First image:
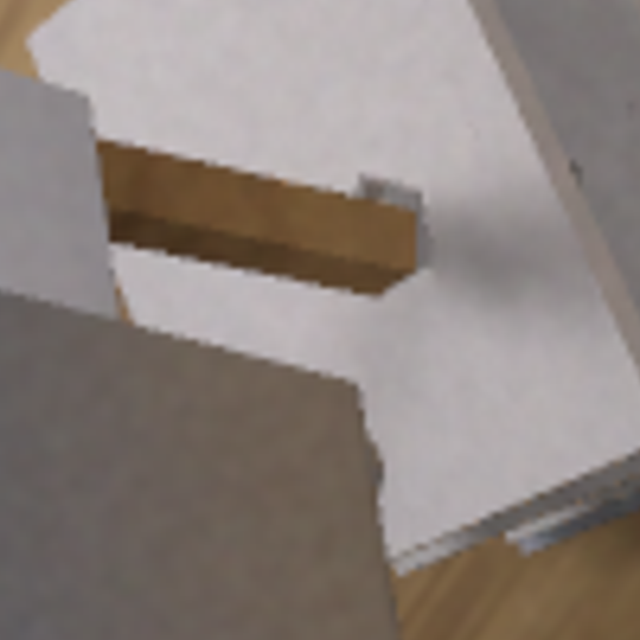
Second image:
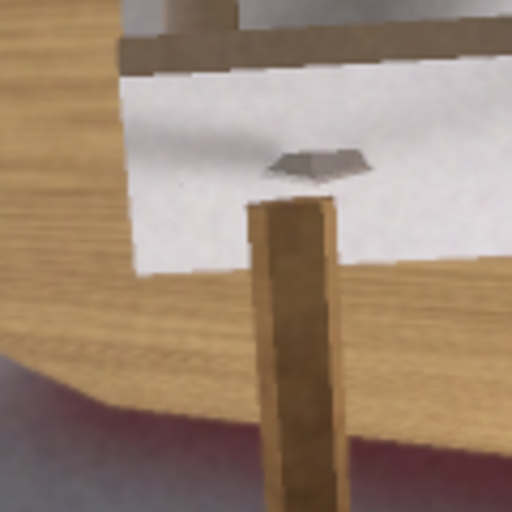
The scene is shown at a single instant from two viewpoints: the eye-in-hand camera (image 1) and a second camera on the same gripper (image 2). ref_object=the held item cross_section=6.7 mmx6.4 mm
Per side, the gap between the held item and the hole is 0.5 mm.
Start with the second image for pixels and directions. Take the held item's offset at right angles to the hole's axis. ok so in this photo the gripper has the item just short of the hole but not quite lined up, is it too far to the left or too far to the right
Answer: too far to the left
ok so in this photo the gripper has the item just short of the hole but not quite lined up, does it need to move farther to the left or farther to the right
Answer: farther to the right
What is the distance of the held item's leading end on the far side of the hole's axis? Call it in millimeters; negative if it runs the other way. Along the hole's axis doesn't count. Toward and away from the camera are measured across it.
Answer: -2.0
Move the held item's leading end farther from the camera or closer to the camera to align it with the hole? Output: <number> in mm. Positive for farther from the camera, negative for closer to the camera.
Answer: 2.0
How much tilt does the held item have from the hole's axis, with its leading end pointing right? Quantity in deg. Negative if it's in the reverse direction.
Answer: 0
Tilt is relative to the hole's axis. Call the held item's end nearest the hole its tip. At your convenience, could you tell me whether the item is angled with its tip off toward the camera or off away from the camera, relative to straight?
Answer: Toward
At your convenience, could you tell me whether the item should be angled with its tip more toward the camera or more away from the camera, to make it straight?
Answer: Away
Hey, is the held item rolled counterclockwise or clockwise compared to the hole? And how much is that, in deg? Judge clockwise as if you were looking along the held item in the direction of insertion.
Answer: Counterclockwise, 2°
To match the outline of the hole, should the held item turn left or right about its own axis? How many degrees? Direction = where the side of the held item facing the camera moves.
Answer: Right, 2°
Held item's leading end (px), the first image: [391, 247]
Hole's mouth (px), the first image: [387, 233]
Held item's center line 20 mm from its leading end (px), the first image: [142, 193]
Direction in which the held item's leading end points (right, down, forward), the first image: [0.89, 0.21, 0.40]
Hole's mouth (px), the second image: [318, 167]
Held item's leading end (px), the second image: [291, 199]
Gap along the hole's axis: 2.8 mm
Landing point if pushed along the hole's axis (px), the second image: [289, 161]
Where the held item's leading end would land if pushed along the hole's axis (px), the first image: [419, 242]
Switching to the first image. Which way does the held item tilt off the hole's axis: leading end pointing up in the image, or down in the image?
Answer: Down
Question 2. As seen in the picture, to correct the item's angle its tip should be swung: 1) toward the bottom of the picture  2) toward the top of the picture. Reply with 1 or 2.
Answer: 2
